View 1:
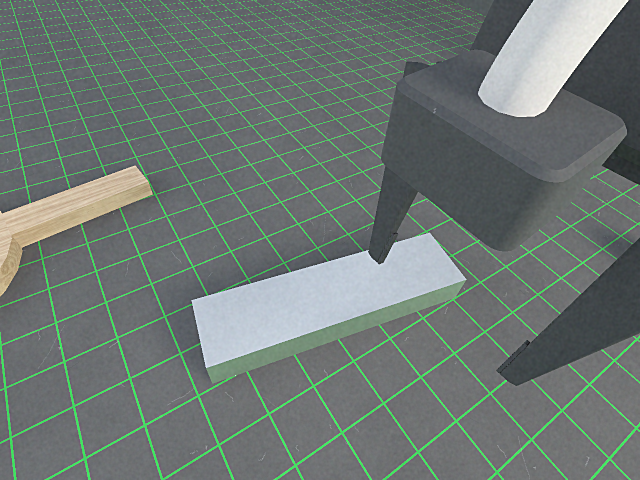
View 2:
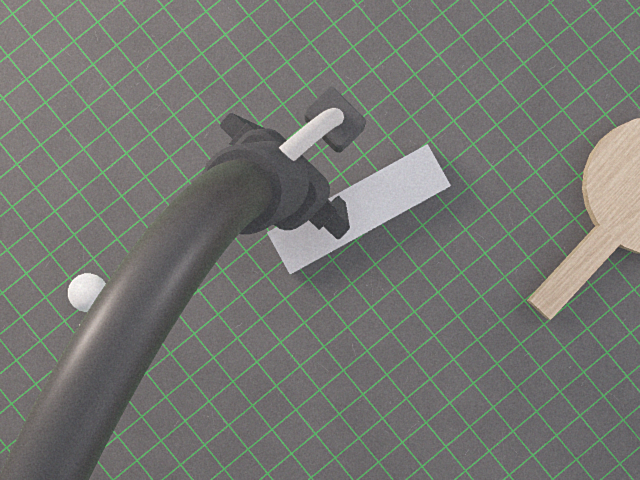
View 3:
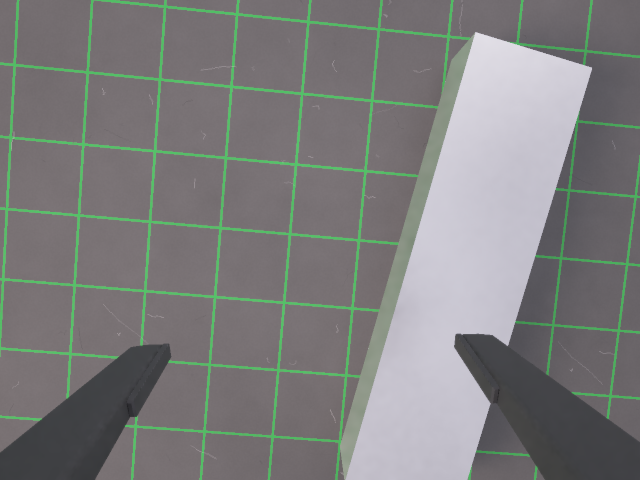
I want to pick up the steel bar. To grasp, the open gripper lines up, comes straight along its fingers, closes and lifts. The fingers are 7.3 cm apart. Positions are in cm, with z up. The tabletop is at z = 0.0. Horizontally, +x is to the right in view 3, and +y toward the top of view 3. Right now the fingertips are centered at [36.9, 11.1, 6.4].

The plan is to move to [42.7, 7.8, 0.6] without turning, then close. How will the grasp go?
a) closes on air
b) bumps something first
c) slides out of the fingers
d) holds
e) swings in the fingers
b

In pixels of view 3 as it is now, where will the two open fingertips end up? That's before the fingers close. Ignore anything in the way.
[365, 379] and [537, 373]

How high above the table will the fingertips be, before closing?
0.6 cm

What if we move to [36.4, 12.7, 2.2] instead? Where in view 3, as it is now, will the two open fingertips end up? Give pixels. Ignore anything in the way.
[198, 269] and [397, 263]

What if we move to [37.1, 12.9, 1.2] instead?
[223, 259] and [409, 254]

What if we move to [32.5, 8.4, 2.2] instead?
[94, 385] and [292, 378]
